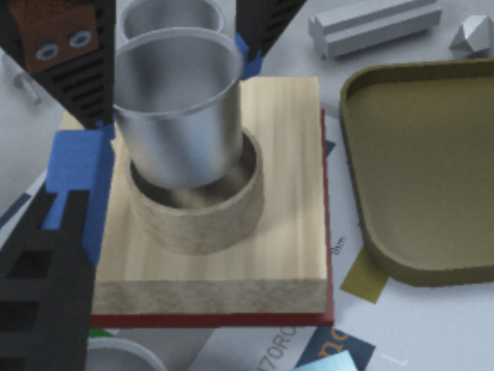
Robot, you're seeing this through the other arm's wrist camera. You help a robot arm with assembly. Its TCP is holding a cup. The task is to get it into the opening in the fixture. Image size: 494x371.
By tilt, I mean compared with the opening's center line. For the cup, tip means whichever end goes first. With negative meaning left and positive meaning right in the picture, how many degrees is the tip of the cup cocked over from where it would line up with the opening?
4°
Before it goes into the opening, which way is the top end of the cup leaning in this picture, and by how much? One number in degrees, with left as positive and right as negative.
4°
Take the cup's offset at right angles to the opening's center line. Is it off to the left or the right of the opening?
left
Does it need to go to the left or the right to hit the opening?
right
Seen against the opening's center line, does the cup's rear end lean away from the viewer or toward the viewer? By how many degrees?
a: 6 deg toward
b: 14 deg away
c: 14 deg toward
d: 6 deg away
d
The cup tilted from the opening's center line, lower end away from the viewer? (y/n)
no
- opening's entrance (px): [193, 160]
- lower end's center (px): [189, 151]
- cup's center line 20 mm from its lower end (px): [178, 107]
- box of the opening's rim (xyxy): [130, 117, 256, 209]
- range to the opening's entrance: 28.2 cm
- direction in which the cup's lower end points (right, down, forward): [0.07, 0.73, 0.68]
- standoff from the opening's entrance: 3 mm
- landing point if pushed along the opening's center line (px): [189, 156]
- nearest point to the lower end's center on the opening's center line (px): [193, 155]
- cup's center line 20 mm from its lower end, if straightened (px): [183, 111]
